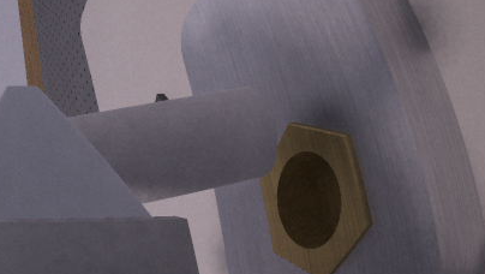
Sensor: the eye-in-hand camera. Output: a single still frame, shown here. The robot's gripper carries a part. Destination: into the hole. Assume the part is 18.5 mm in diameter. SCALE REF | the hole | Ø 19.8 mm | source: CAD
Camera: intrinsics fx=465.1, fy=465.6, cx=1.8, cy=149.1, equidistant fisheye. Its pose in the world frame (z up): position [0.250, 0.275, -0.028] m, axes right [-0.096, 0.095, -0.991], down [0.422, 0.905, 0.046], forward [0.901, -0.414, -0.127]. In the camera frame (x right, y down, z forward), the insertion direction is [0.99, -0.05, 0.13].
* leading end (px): (253, 131)
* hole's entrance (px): (306, 200)
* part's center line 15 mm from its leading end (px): (188, 144)
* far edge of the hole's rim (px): (277, 200)
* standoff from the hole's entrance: 9.1 mm
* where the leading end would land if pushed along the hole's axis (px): (285, 130)
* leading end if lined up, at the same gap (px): (275, 205)

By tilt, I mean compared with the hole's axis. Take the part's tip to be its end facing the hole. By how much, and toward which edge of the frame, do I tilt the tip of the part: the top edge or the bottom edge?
6.9° toward the bottom edge

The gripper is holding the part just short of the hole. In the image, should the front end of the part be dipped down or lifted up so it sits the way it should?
down

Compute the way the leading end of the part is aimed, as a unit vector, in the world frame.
[-0.20, -0.05, -0.98]

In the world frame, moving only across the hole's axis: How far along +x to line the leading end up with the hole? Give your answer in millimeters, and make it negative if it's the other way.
0.1

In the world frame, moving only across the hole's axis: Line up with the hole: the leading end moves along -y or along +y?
+y

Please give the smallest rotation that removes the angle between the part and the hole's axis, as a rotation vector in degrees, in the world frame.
[3, -12, 0]

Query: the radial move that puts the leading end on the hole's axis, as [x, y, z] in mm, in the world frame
[0.1, 15.6, 0.0]

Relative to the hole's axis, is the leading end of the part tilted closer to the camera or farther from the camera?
closer

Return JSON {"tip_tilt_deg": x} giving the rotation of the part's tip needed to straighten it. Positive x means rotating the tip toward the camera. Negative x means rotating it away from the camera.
{"tip_tilt_deg": -9.8}

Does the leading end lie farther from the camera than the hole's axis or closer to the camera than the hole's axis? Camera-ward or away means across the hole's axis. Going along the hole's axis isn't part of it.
farther

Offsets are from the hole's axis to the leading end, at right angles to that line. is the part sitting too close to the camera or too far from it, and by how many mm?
too far from the camera, 5.3 mm

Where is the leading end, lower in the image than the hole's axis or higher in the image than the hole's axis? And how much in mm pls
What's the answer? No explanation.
14.7 mm higher
